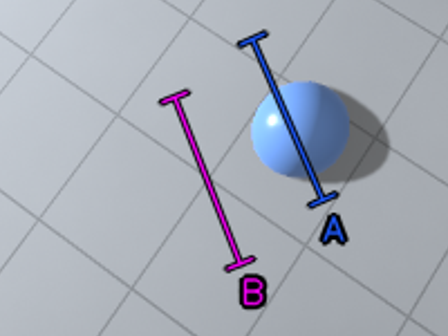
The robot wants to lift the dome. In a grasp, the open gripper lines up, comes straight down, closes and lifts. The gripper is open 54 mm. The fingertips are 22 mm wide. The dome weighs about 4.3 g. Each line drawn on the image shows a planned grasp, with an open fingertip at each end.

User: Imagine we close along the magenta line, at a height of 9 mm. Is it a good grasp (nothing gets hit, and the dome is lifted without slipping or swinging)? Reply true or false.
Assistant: false
